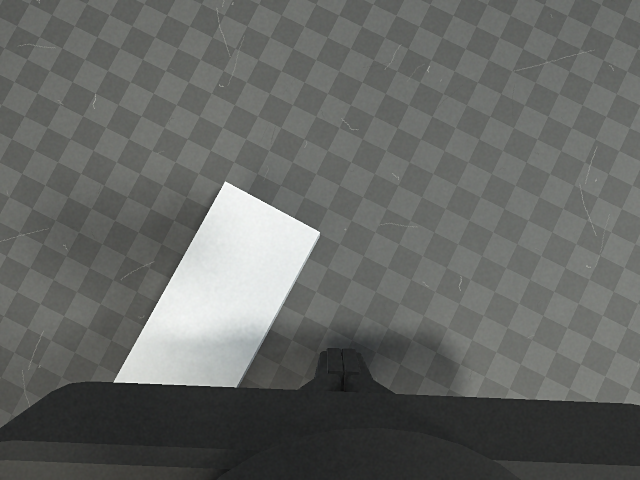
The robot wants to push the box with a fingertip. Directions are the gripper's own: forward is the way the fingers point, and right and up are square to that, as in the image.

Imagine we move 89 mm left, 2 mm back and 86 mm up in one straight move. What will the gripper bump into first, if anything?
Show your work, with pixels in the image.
Path of the gripper's tip: (339, 380) to (105, 144)
Height above the table: 7 mm to 22 mm
After 24 mm, a finger hits the box at (271, 318).
Answer: The box

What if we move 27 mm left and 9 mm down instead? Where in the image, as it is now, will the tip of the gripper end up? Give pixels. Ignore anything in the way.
(269, 400)
